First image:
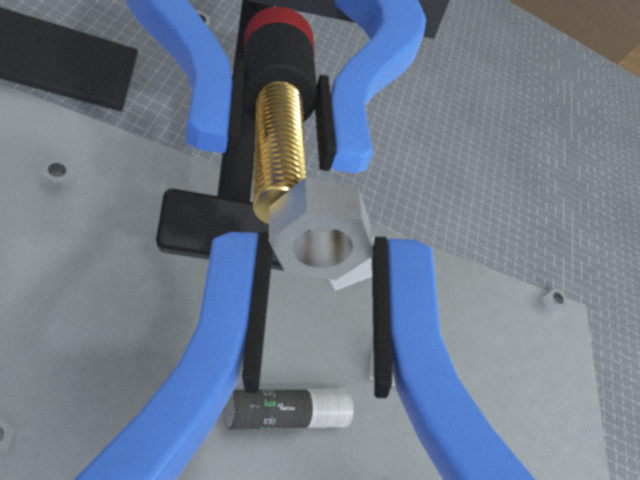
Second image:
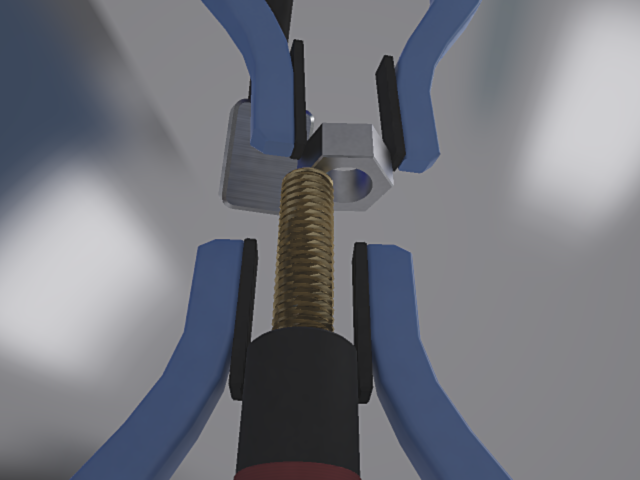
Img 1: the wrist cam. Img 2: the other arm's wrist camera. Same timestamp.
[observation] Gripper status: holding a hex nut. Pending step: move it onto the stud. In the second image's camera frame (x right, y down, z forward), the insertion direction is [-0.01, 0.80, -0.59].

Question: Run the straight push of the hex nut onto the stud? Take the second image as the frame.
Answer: Not yet. Shift the hex nut 7.1 mm left and 1.3 mm to the near side. Then guide it straight on.
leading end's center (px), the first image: (320, 212)
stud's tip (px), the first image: (280, 208)
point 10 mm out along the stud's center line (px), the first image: (280, 249)
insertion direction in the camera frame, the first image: [-0.05, -0.73, 0.68]
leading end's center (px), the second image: (345, 185)
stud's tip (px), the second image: (307, 184)
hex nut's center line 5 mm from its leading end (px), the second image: (344, 166)
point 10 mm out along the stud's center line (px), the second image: (308, 146)
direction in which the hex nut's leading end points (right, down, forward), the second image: [0.00, 0.82, -0.58]
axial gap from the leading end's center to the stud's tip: 0.8 mm
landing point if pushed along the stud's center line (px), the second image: (345, 189)
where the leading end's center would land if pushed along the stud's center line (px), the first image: (320, 209)
